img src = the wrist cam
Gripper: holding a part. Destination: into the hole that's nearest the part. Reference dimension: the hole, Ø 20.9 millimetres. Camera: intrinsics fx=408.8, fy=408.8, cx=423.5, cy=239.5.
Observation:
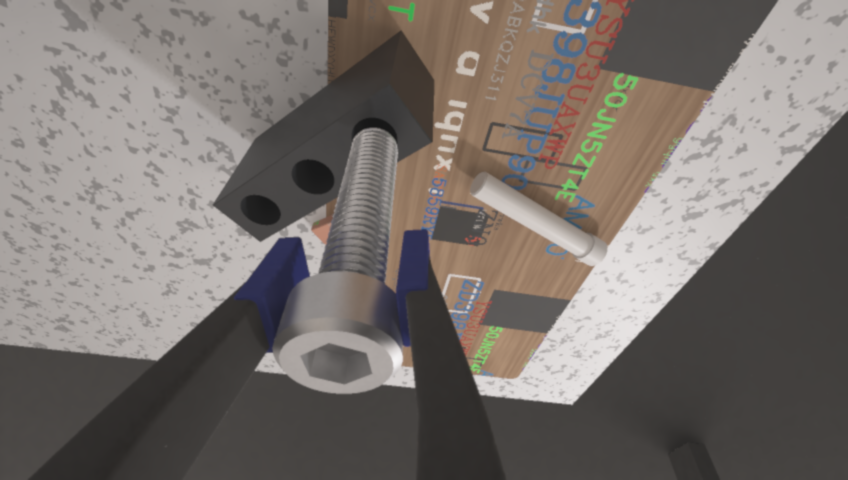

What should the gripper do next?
Swing the part's rear end 3 degrees farther from the camera, pivoting on its tip. Shift the part 1.2 mm left and 1.1 mm farther from the camera. Then push it straight in.
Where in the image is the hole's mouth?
[374, 138]
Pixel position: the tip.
[375, 147]
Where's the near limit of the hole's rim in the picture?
[379, 118]
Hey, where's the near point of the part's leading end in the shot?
[379, 129]
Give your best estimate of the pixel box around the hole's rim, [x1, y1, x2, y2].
[351, 117, 397, 158]
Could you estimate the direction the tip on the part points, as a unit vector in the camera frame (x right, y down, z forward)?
[0.00, -0.66, 0.75]
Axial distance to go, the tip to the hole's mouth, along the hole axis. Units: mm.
8.8 mm
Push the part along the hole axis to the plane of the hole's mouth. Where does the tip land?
[377, 137]
